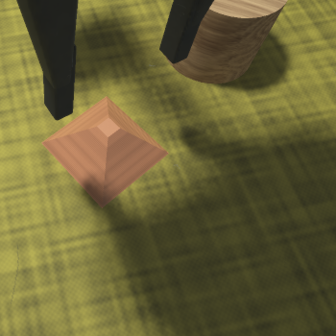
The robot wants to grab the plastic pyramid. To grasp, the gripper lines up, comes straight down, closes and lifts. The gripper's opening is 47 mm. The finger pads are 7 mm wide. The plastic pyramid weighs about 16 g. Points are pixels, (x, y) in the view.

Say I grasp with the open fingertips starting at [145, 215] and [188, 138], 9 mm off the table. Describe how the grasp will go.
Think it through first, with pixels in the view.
Way in: clear.
Between the pads: nothing. They close 13 mm to the side of it.
Answer: The fingers miss it, and close on air.
